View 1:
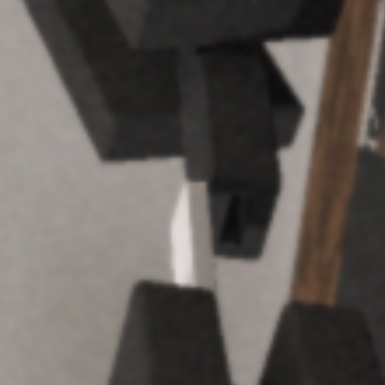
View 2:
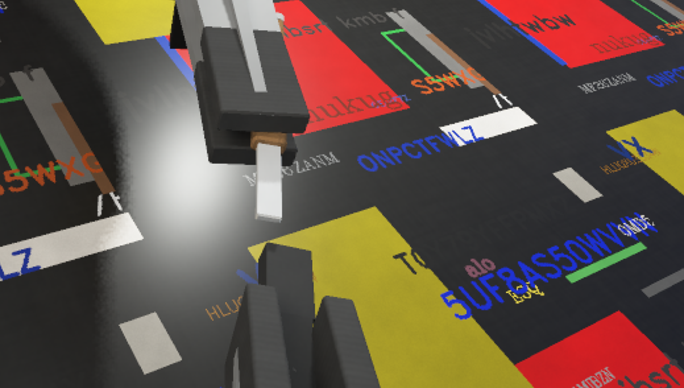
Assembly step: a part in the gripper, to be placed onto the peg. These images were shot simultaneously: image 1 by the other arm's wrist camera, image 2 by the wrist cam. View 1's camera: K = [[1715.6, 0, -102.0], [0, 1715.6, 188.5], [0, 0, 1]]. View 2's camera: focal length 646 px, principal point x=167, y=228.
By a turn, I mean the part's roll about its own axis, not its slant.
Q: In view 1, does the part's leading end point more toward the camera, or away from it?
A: Toward

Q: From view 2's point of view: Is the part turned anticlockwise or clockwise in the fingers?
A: Clockwise

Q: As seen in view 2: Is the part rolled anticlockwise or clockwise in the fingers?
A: Clockwise

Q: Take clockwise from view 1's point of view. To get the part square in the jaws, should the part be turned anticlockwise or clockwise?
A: Clockwise
